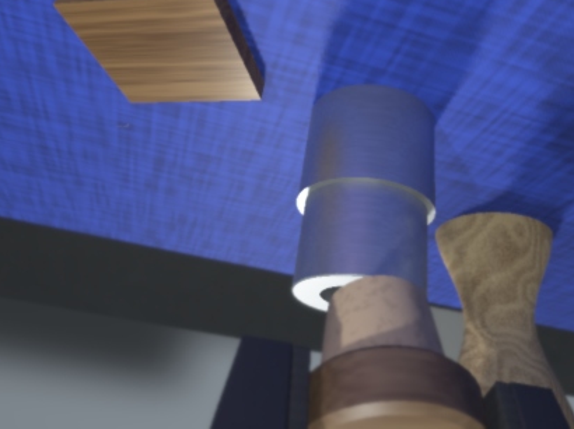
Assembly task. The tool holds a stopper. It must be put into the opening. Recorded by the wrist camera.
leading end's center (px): [378, 309]
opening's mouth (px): [359, 298]
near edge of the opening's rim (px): [359, 286]
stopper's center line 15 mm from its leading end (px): [386, 402]
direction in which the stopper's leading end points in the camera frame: [-0.01, -0.51, 0.86]
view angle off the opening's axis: 74 deg
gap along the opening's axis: 13.7 mm
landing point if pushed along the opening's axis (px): [382, 230]
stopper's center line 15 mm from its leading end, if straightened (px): [372, 415]

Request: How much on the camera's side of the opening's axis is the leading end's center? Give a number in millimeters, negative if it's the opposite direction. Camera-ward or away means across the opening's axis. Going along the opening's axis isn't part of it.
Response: 42.4

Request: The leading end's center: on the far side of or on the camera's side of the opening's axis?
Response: camera's side

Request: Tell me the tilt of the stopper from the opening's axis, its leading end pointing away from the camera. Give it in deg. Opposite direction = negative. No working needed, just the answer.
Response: 22

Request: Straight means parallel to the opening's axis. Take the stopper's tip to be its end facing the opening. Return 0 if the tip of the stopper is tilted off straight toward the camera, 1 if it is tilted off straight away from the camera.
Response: 1

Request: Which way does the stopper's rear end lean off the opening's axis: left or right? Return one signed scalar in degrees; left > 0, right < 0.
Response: -6

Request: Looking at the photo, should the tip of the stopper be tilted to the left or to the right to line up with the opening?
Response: To the right.
